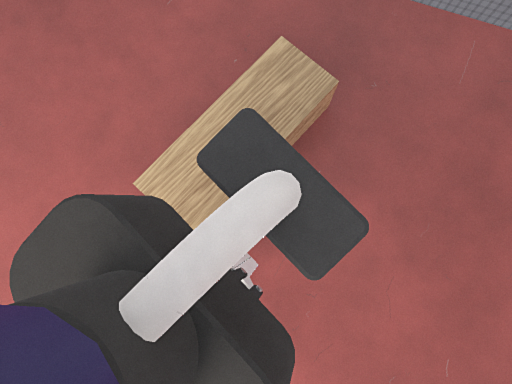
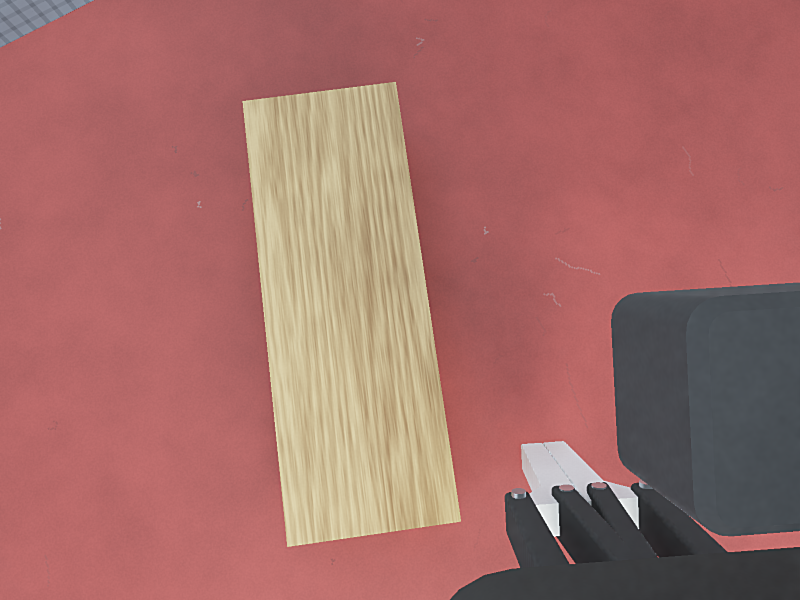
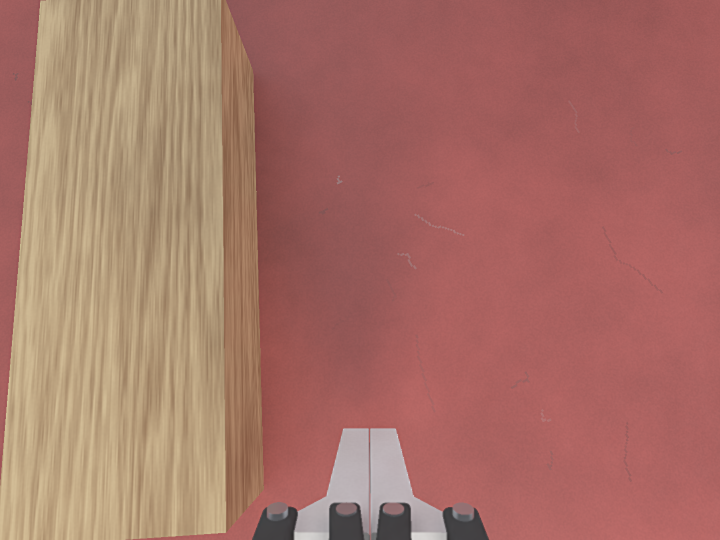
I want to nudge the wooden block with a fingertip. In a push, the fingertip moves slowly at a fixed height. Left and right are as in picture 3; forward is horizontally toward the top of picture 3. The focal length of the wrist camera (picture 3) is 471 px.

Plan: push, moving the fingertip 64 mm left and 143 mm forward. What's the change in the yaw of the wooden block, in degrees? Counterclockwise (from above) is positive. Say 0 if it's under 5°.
13

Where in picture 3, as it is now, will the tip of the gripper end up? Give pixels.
[202, 55]

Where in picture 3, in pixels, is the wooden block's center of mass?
[155, 252]
